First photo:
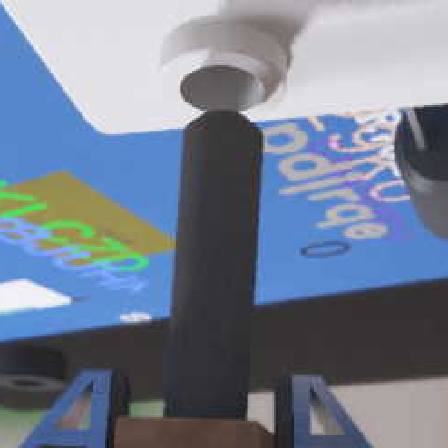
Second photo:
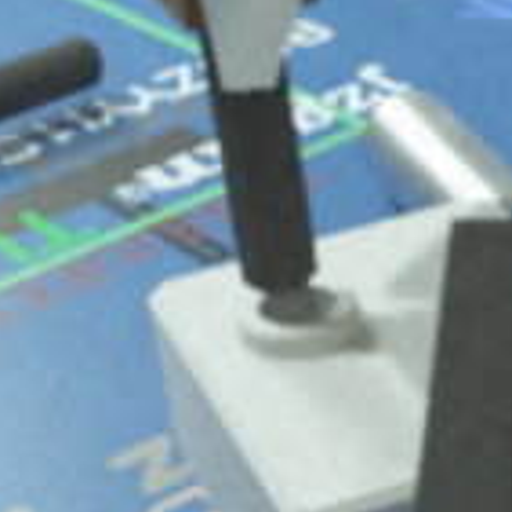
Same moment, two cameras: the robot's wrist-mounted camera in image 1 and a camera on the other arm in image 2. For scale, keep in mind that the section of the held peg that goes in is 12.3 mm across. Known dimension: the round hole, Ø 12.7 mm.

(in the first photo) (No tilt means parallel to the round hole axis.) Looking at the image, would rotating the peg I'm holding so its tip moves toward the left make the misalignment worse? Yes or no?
No
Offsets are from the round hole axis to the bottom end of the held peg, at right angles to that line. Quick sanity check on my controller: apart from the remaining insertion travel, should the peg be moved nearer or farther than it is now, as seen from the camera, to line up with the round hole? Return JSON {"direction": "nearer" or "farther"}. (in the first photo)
{"direction": "nearer"}
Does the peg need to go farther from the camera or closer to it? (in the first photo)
Closer to the camera, by 1.7 mm.
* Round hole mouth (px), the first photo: (221,91)
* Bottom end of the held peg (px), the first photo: (224,124)
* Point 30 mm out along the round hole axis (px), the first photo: (217,284)
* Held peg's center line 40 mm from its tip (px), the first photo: (207,383)
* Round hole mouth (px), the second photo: (296,304)
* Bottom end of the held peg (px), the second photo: (282,283)
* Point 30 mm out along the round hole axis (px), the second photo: (269,130)
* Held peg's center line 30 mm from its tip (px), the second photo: (251,105)
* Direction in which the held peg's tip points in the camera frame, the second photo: [0.09, 0.87, 0.48]
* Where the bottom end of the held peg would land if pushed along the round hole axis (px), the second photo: (285,307)
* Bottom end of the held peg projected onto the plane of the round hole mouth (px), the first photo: (224,97)
